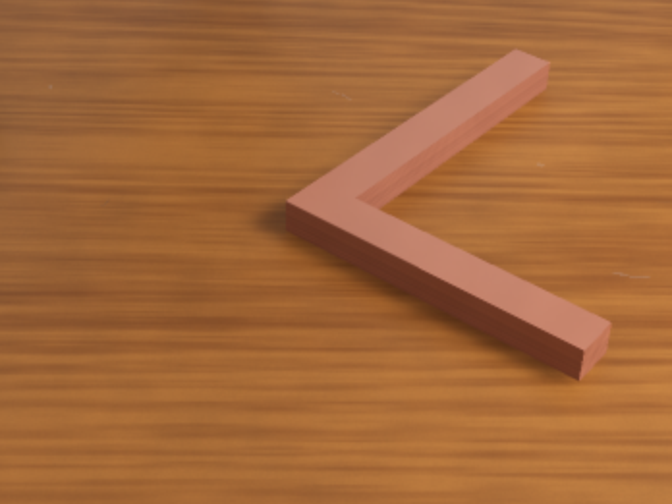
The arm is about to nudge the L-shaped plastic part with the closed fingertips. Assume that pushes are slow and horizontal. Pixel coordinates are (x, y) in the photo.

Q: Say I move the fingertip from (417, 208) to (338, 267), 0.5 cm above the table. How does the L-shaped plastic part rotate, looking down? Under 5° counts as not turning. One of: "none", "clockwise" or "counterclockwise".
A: none
